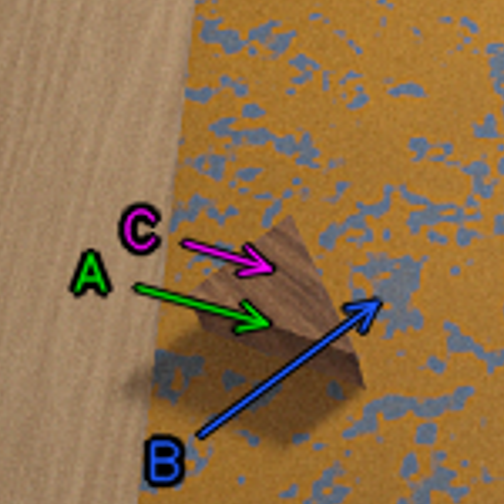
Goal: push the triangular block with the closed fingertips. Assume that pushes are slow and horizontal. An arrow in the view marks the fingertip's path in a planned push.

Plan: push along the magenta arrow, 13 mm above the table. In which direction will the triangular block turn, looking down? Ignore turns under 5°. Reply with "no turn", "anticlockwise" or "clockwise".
clockwise
